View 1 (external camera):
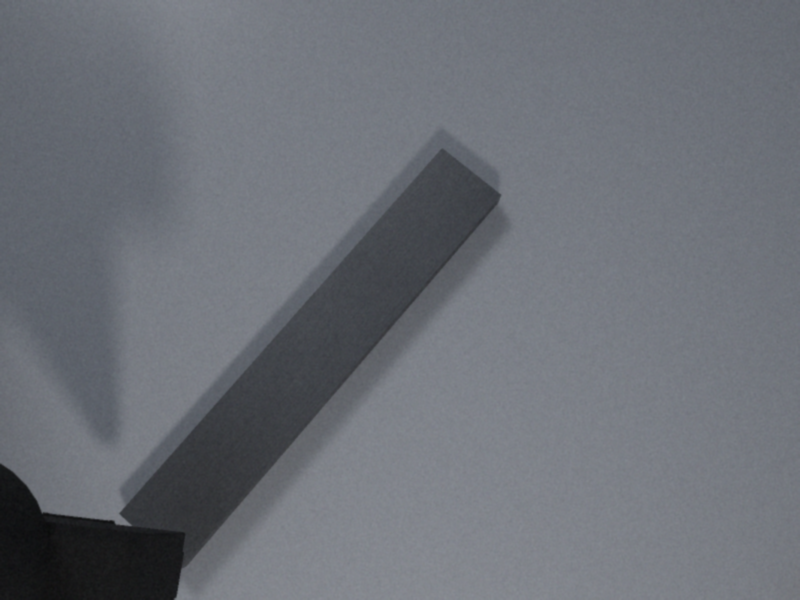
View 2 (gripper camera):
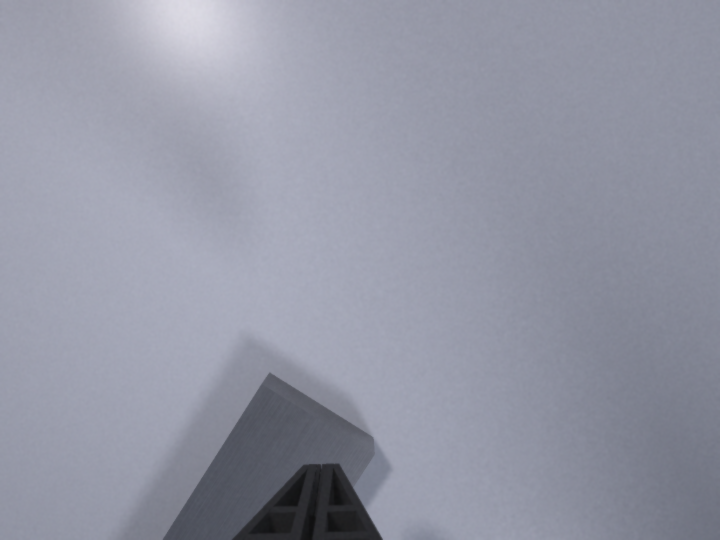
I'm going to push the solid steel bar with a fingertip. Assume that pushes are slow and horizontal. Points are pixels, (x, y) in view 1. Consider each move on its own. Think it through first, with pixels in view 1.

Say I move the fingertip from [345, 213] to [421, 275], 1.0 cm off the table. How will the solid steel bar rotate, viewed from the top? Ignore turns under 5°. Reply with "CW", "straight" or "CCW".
Center of mass: [318, 350]
Looking along the push, its line passes 7.0 cm left of the center of mass.
Pushing on the left turns it clockwise.
Answer: CW

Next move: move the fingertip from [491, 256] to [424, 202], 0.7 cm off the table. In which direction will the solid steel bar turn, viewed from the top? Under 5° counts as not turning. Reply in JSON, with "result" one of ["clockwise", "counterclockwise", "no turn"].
Center of mass: [318, 350]
Looking along the push, its line passes 10.6 cm right of the center of mass.
Pushing on the right turns it counterclockwise.
Answer: {"result": "counterclockwise"}

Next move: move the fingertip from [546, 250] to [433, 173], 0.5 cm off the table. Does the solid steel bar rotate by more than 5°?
Center of mass: [318, 350]
Looking along the push, its line passes 12.5 cm right of the center of mass.
Pushing on the right turns it counterclockwise.
Answer: Yes.

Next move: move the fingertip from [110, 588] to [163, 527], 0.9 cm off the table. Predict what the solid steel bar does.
Center of mass: [318, 350]
The line of the push goes through the center of mass.
That leaves almost no lever to turn it.
Answer: It slides along with almost no turn.

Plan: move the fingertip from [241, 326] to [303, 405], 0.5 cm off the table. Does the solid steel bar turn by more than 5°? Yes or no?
Center of mass: [318, 350]
Looking along the push, its line passes 2.6 cm right of the center of mass.
Pushing on the right turns it counterclockwise.
Answer: Yes

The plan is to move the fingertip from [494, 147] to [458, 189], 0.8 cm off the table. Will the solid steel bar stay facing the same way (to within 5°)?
Center of mass: [318, 350]
The line of the push goes through the center of mass.
That leaves almost no lever to turn it.
Answer: Yes

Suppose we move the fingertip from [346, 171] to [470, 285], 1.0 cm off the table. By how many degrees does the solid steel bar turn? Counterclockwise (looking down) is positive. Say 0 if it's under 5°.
Center of mass: [318, 350]
Looking along the push, its line passes 8.6 cm left of the center of mass.
Pushing on the left turns it clockwise.
Answer: -25

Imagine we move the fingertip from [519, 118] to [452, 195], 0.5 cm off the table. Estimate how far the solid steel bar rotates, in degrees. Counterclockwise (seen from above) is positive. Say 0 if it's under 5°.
Center of mass: [318, 350]
Looking along the push, its line passes 0.1 cm right of the center of mass.
That leaves almost no lever to turn it.
Answer: 0
